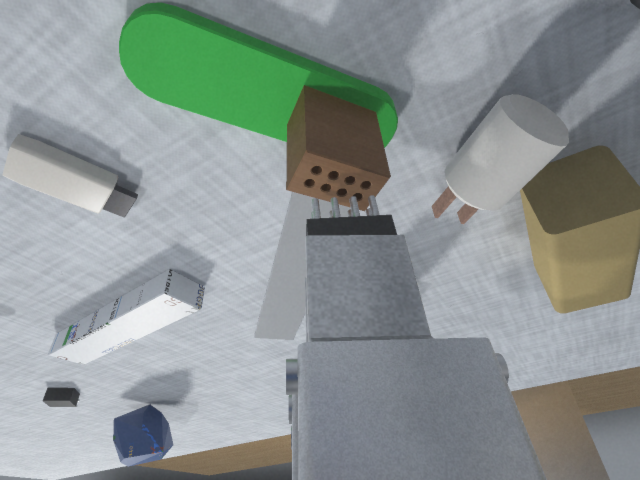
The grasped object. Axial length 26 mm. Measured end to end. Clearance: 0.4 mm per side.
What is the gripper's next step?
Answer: Swing the grasped object's back end 3° left, pivoting on its leading end. Turn it 21° clockwise, as seen from its back end. Move the grasped object 1 mm left and 1 mm closer to the camera. Then slide it straight in.
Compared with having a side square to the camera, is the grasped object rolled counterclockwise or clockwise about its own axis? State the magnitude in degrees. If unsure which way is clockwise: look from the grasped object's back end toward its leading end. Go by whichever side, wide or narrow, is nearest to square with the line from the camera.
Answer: 12° clockwise
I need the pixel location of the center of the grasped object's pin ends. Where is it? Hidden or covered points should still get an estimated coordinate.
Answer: [342, 205]
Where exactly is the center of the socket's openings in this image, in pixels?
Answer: [338, 184]
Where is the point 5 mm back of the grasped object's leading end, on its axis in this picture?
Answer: [345, 219]
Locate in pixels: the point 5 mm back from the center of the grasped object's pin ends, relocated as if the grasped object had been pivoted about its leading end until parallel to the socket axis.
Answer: [344, 219]
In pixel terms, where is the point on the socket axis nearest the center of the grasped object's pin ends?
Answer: [340, 204]
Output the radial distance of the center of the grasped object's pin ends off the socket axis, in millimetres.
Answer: 1
